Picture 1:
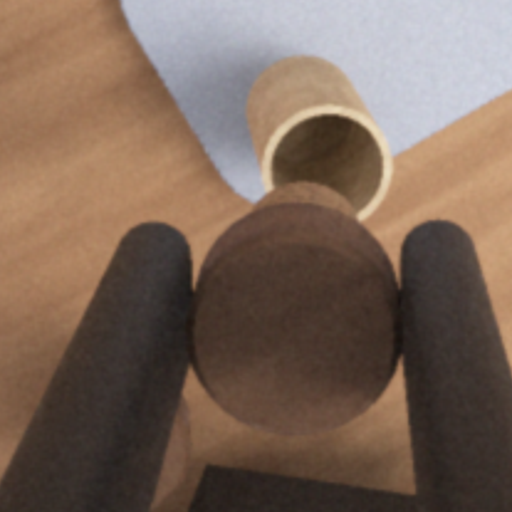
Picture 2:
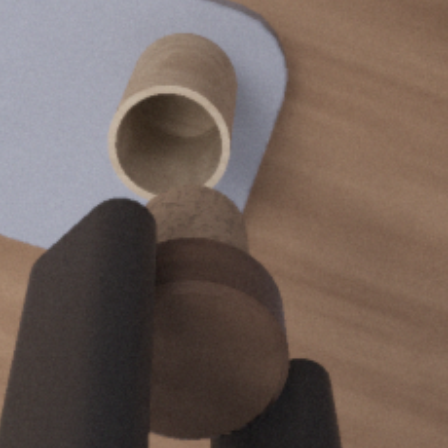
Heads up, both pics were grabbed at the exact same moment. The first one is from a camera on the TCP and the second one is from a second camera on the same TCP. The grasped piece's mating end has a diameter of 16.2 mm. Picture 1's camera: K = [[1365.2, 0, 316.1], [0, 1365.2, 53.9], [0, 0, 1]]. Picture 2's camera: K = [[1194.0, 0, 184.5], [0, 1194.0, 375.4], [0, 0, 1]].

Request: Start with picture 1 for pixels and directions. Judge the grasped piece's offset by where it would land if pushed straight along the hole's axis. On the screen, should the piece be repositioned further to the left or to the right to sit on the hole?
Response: It should be repositioned further to the right.

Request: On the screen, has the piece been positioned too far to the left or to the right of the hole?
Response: It has been positioned too far to the left.

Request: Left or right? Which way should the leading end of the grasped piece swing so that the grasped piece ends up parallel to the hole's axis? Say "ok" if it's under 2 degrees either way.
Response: left

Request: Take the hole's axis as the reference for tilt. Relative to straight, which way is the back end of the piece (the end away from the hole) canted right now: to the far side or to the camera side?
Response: Camera side

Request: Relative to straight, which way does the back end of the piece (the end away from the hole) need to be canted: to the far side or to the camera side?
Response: Far side
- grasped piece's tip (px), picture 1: (302, 240)
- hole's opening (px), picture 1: (327, 169)
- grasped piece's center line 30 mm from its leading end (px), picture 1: (294, 332)
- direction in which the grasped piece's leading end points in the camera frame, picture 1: [0.02, -0.19, 0.98]
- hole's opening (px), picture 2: (168, 146)
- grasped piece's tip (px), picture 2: (190, 234)
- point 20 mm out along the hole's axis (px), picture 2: (156, 191)
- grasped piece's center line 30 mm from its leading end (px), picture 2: (191, 361)
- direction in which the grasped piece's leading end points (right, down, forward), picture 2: [0.00, -0.59, 0.81]
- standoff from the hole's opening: 26.0 mm
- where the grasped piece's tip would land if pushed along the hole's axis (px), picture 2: (202, 171)
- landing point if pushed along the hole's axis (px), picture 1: (283, 178)
